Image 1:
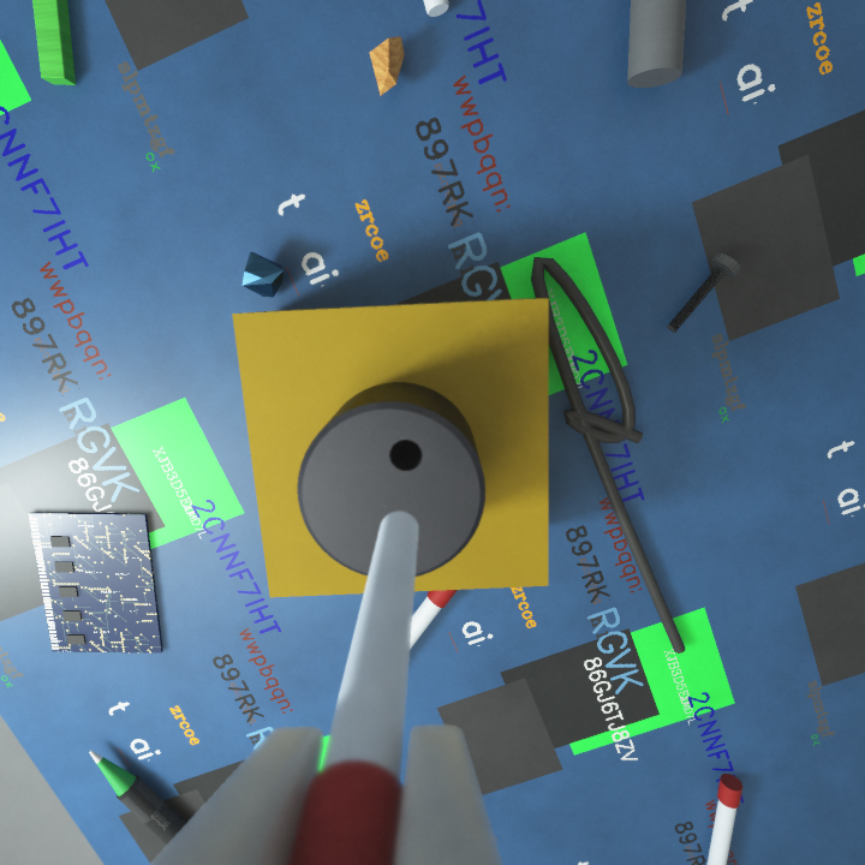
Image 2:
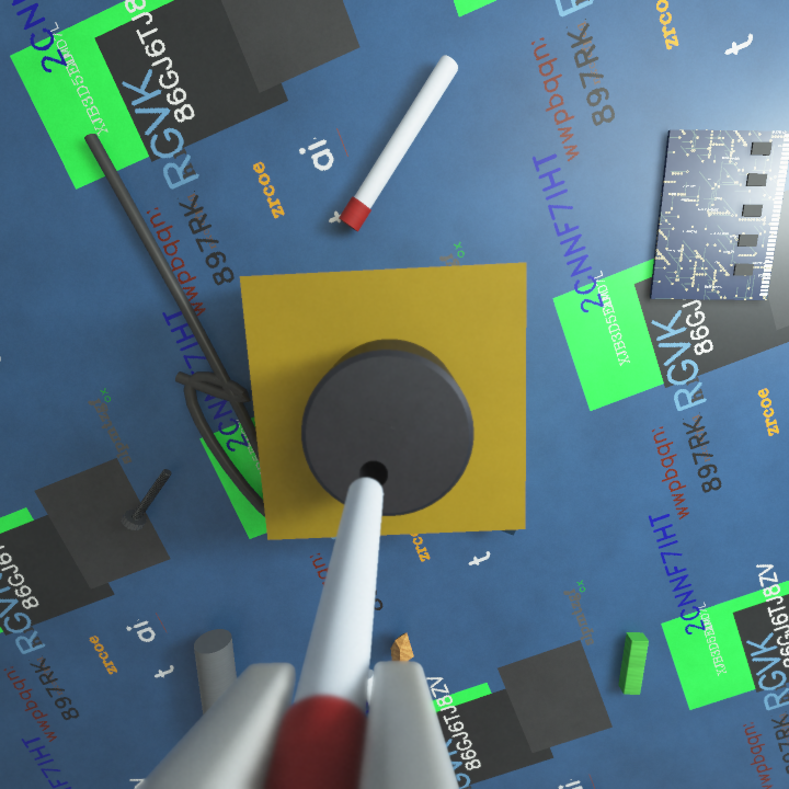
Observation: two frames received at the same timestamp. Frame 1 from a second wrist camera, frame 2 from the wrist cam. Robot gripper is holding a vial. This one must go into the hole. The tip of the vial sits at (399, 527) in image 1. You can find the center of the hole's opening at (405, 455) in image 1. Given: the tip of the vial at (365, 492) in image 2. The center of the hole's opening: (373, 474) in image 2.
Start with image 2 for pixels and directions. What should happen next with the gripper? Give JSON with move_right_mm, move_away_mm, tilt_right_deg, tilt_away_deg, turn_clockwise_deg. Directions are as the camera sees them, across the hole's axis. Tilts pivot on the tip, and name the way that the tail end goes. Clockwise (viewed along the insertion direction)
{"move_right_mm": 1.5, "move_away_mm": 8.0, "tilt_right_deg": 0, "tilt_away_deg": 0, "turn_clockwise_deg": 0}
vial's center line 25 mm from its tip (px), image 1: (391, 579)
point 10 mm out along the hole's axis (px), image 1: (404, 465)
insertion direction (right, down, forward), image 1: [0.00, -0.23, 0.97]
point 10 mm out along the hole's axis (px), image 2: (372, 485)
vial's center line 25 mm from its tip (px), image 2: (358, 537)
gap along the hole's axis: 34.9 mm
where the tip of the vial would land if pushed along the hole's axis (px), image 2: (372, 451)
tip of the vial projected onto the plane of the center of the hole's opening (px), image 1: (407, 480)
